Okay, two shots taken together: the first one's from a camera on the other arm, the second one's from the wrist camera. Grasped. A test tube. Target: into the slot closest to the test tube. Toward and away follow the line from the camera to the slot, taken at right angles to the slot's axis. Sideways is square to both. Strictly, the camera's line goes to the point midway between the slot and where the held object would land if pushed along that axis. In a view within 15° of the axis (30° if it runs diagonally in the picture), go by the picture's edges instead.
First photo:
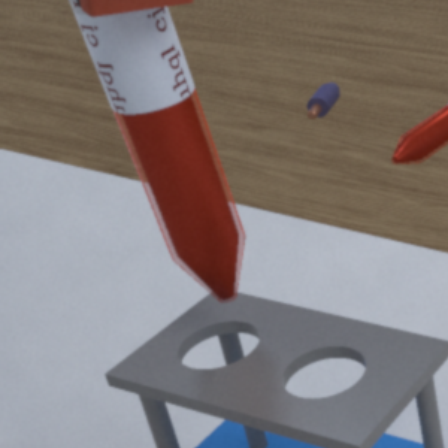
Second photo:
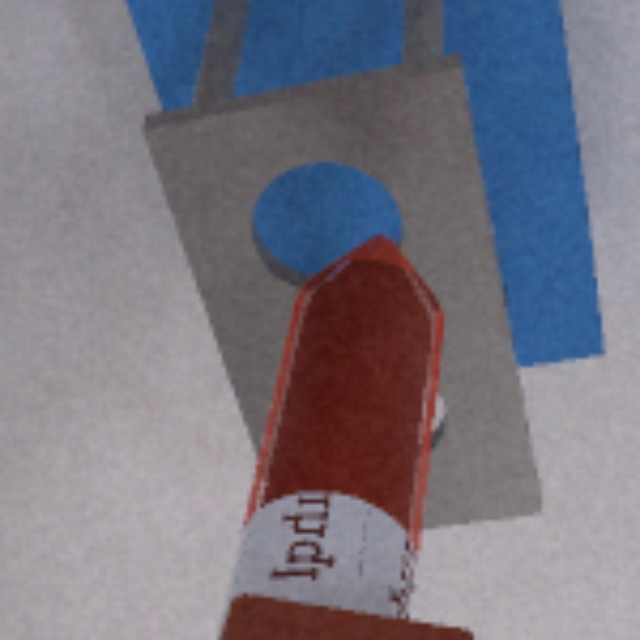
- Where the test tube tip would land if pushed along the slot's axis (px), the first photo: [235, 326]
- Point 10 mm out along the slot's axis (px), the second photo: [322, 278]
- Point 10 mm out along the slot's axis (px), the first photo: [209, 309]
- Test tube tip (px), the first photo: [228, 298]
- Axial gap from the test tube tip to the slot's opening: 8.3 mm
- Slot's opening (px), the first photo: [219, 344]
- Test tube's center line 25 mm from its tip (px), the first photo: [195, 209]
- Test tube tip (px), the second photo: [380, 251]
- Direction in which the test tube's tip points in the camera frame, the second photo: [0.13, -0.70, 0.70]
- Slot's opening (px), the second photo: [326, 230]

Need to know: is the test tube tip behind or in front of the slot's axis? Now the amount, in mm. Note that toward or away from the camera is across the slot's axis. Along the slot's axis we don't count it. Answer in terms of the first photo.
Behind, 5.7 mm

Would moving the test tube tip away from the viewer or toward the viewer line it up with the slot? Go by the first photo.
Toward

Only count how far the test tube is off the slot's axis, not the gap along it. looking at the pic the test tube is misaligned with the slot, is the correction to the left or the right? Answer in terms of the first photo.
to the left

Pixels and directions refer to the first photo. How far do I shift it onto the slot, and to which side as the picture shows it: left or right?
4.7 mm to the left
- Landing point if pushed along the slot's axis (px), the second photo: [382, 211]

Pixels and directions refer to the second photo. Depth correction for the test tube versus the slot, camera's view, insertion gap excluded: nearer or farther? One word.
farther

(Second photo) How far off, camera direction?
3.2 mm too close to the camera.
